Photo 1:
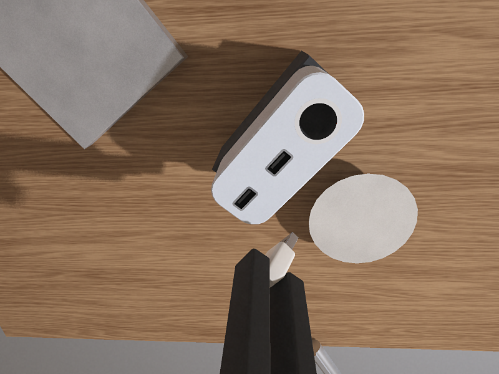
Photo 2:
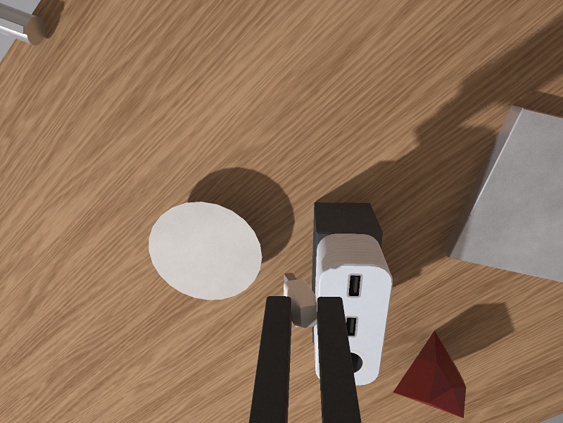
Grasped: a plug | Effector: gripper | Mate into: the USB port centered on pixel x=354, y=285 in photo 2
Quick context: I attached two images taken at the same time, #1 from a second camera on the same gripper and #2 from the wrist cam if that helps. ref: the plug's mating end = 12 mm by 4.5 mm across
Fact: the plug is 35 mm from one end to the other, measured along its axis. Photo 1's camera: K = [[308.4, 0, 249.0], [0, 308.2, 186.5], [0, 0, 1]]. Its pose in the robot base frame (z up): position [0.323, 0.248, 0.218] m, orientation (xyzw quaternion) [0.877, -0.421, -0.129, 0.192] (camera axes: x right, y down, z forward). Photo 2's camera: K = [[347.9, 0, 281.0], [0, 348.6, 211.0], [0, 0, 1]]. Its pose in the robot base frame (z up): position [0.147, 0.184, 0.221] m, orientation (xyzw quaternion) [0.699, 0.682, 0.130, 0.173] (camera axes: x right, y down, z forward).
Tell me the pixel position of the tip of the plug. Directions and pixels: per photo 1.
[288, 240]
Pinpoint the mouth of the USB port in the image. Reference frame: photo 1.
[245, 198]
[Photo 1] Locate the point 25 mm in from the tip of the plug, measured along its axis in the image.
[271, 269]
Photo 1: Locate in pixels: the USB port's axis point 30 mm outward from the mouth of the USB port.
[239, 231]
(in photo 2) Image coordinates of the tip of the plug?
[288, 284]
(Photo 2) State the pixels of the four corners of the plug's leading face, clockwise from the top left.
[283, 273], [292, 272], [293, 295], [284, 296]
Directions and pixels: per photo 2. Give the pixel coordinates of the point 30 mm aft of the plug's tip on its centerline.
[305, 311]
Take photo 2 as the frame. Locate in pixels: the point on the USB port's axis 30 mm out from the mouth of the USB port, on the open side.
[364, 329]
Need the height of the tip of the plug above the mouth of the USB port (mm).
3.5 mm
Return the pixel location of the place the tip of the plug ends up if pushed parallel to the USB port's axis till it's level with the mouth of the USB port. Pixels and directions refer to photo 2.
[289, 280]
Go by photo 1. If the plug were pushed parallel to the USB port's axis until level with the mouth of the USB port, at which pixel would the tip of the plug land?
[288, 236]
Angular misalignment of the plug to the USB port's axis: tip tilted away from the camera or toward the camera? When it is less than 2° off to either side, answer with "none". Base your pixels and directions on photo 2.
away
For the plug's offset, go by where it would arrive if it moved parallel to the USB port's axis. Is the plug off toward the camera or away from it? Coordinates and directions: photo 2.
toward
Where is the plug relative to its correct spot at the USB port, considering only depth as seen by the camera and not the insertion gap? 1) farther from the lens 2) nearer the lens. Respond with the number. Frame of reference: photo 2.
2
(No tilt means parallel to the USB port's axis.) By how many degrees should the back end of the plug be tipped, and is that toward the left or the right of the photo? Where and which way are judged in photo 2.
17°, toward the left.
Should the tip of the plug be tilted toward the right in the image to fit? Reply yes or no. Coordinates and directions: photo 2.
yes
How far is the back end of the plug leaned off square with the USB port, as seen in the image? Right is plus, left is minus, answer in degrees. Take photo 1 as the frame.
-21°
